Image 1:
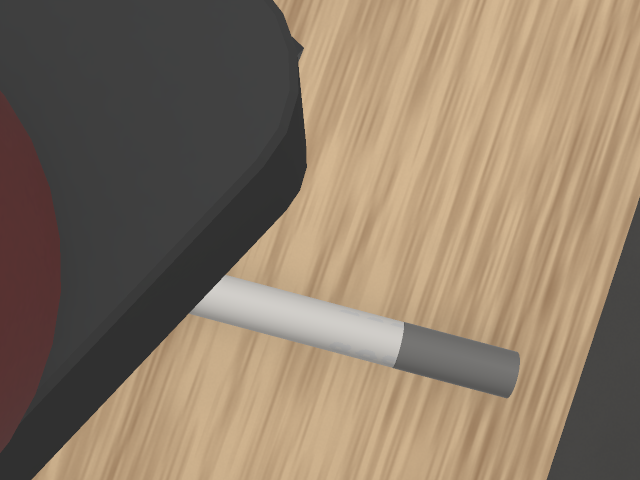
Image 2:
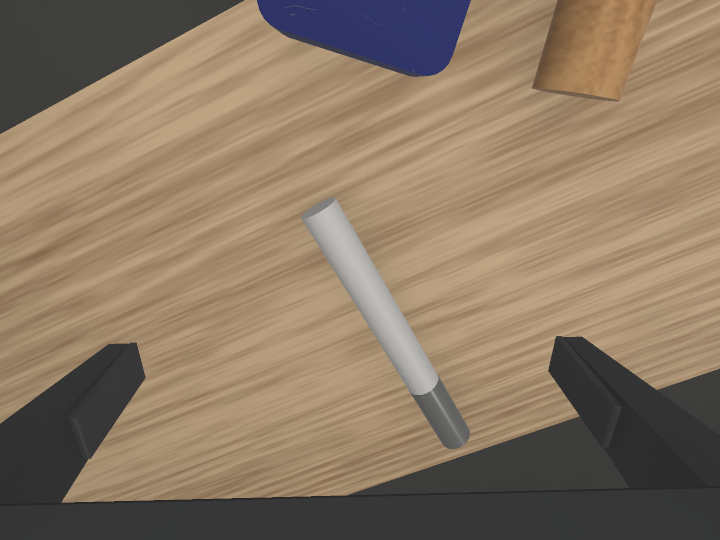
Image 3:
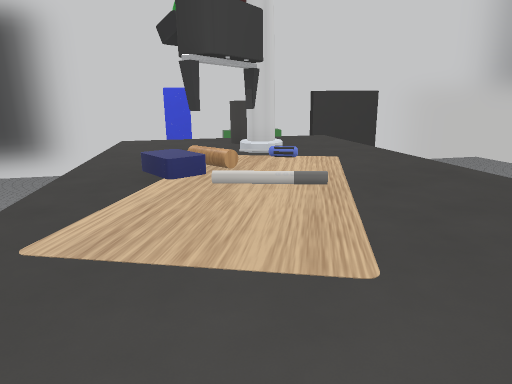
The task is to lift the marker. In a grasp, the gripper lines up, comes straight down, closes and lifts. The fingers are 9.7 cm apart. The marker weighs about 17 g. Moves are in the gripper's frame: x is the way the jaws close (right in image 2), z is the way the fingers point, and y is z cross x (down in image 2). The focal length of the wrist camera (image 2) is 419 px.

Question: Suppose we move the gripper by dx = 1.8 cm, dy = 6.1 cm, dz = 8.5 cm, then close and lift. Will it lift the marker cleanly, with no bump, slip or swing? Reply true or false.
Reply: true

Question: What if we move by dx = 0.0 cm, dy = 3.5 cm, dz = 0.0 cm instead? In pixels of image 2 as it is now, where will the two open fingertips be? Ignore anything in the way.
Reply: [169, 468] and [526, 460]

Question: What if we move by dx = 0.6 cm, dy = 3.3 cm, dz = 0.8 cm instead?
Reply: [202, 438] and [538, 430]
